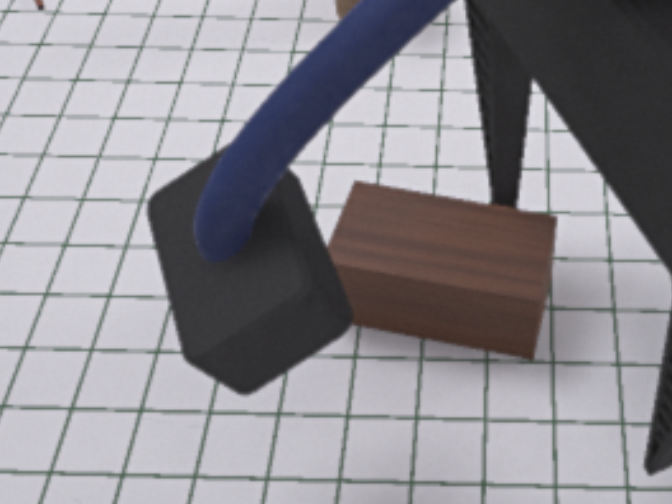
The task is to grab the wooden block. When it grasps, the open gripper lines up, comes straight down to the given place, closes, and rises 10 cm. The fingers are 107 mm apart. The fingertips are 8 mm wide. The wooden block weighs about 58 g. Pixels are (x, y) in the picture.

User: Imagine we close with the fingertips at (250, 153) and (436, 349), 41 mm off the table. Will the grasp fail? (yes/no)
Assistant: yes
